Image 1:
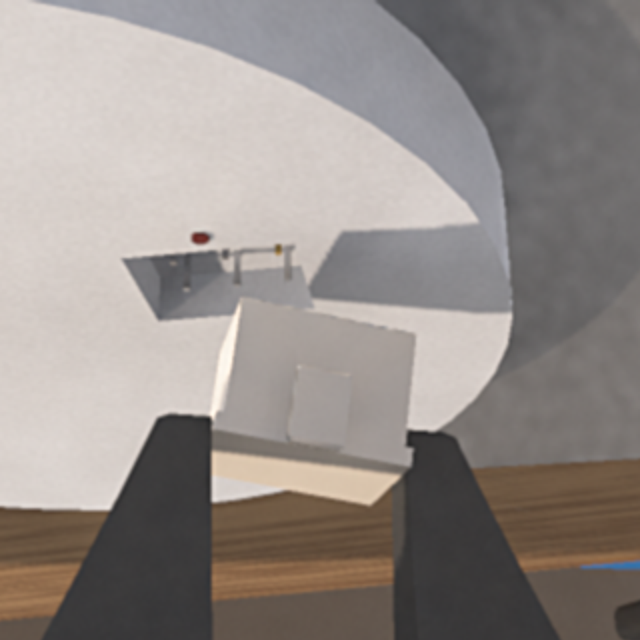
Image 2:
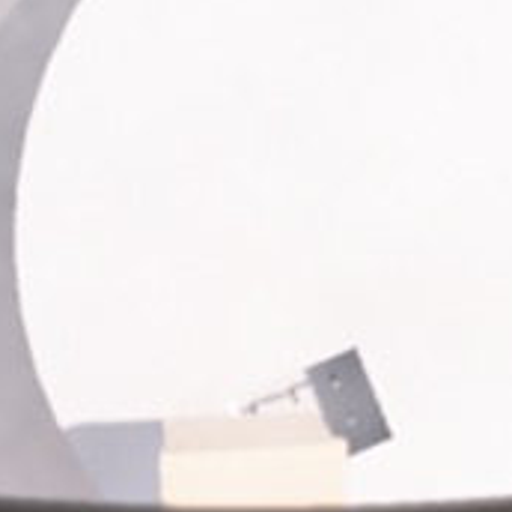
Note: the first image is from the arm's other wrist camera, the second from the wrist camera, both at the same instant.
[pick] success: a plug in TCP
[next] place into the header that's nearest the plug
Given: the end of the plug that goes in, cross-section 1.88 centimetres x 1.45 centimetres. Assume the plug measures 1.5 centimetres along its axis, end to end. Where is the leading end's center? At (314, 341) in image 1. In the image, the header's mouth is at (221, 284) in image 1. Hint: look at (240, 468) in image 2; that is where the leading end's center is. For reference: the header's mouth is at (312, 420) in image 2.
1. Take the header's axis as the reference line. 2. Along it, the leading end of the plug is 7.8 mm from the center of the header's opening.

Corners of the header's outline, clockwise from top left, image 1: (120, 258), (294, 242), (314, 308), (158, 321)
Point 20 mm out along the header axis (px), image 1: (218, 448)
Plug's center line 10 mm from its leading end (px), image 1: (303, 425)
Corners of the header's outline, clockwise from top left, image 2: (226, 400), (357, 345), (394, 438), (268, 491)
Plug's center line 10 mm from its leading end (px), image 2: (250, 496)
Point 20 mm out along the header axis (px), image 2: (328, 478)
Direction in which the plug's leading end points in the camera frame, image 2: [-0.13, 0.00, 0.99]
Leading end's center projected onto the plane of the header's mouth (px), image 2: (240, 446)
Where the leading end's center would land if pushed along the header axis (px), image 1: (314, 278)
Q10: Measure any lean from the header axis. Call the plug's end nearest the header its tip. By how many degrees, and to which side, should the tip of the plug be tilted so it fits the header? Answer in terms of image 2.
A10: 7° to the right
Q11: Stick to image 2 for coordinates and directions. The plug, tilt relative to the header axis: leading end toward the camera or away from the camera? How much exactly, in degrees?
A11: 2° away
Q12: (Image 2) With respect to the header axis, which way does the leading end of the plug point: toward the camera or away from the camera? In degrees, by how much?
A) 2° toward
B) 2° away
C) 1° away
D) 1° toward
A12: B
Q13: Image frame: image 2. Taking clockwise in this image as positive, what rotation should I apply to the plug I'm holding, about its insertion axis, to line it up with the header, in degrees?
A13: -22°
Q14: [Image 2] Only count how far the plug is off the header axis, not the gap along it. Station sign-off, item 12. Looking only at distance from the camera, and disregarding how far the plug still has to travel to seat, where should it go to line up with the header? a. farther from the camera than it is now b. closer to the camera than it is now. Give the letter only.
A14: b
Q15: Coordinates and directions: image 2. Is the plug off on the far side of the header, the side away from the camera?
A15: Yes
